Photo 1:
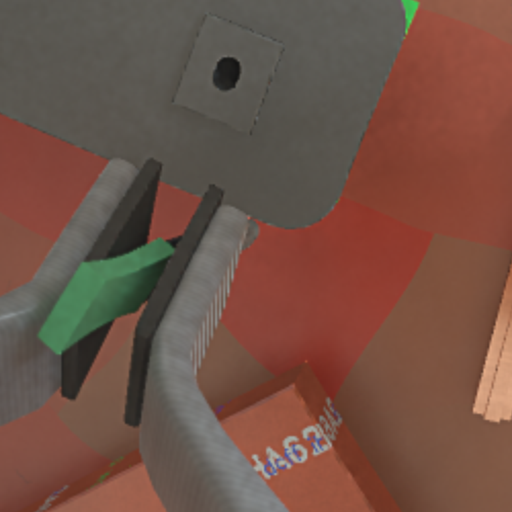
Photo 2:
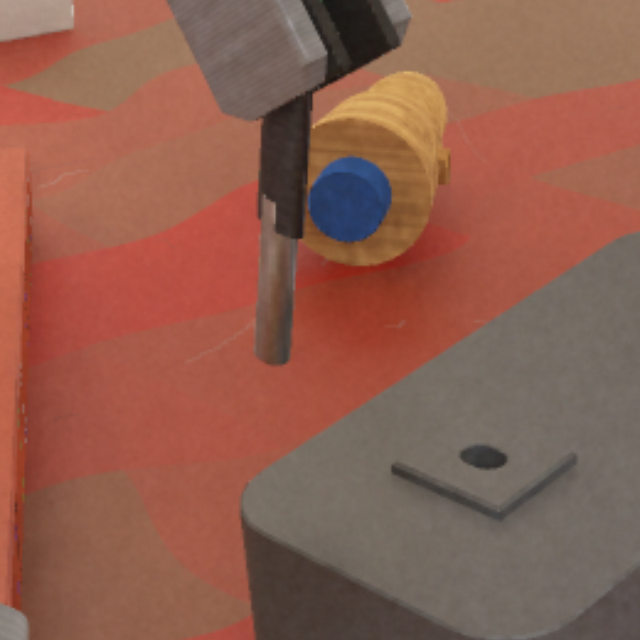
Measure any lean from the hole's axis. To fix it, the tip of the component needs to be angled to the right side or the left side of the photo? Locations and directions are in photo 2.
It needs to be angled to the right side.
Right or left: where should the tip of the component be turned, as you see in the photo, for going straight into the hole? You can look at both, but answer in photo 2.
right
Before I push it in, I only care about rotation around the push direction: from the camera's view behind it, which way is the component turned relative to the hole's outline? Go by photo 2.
Clockwise
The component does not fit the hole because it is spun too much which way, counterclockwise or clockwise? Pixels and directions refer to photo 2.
clockwise
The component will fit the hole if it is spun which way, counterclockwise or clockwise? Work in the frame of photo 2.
counterclockwise
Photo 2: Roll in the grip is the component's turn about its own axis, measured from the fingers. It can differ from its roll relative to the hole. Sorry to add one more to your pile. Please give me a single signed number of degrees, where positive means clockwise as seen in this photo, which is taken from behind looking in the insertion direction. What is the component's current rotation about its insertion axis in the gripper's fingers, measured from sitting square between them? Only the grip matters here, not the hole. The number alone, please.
16
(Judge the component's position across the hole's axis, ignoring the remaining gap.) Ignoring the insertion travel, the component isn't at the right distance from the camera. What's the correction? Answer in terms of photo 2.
Bring it closer to the camera.
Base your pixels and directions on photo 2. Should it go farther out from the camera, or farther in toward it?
Farther in toward the camera, 3.7 mm.
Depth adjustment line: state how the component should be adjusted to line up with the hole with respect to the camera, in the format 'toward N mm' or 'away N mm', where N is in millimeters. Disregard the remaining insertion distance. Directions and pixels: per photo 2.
toward 3.7 mm
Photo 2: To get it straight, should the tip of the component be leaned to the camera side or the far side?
Lean it 4° to the far side.
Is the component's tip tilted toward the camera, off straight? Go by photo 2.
Yes.
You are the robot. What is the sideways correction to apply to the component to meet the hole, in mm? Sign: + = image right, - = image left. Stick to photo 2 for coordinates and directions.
+20.7 mm
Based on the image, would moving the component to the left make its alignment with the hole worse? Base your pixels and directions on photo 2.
Yes
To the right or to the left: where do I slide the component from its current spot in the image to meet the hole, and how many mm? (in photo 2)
To the right, 20.7 mm
